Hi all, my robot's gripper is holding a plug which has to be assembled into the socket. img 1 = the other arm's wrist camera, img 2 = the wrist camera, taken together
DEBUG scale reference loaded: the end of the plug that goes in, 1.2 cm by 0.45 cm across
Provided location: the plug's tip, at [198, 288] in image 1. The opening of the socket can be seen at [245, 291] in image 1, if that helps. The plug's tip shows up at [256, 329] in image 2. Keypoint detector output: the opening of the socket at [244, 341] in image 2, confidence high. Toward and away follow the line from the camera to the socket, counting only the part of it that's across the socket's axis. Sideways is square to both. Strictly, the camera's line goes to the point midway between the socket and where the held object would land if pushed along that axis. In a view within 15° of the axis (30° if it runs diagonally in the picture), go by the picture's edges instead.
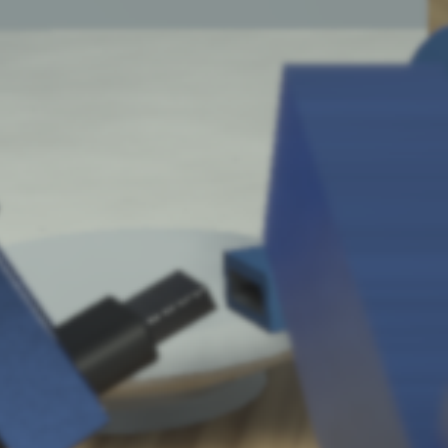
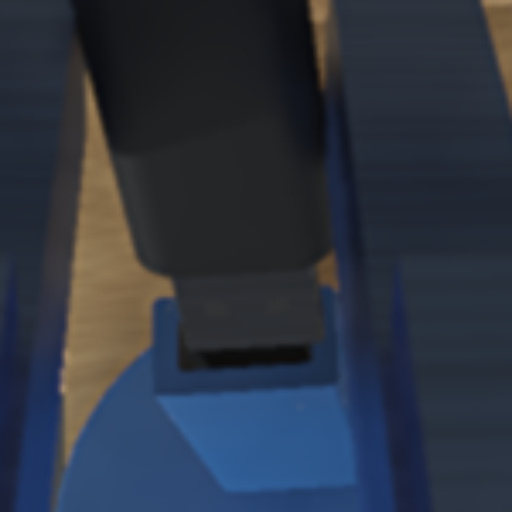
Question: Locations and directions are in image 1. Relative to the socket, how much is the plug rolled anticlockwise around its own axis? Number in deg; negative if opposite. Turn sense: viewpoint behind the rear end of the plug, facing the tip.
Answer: 0
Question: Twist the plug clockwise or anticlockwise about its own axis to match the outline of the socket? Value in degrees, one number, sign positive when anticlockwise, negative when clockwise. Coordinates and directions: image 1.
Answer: 0
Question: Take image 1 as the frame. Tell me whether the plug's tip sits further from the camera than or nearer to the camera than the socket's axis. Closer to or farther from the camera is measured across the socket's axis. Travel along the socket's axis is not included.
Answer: Further
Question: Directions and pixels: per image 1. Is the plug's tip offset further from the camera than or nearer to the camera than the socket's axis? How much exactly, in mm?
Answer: 1.6 mm further
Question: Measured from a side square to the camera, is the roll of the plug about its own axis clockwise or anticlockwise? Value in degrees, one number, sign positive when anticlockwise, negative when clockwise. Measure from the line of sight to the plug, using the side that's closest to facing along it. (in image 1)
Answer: -24
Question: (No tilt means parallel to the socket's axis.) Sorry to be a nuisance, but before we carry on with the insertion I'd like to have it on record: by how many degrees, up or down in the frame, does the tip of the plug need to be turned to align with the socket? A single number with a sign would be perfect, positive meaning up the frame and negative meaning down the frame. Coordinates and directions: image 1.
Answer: -21°
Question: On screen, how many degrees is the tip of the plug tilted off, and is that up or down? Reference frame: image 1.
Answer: 21°, up
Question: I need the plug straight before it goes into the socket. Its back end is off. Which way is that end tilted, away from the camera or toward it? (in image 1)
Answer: Away from the camera.
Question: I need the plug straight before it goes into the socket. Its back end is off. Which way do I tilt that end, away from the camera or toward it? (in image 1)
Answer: Toward the camera.
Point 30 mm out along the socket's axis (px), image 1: [68, 322]
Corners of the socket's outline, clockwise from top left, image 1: [228, 266], [262, 285], [264, 317], [230, 297]
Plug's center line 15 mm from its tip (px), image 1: [119, 335]
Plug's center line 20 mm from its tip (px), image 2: [224, 168]
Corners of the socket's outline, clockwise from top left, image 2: [176, 319], [311, 309], [313, 363], [177, 372]
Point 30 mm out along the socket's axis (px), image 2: [186, 223]
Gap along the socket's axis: 7.1 mm
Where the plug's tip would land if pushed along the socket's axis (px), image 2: [267, 352]
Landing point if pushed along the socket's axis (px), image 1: [239, 281]
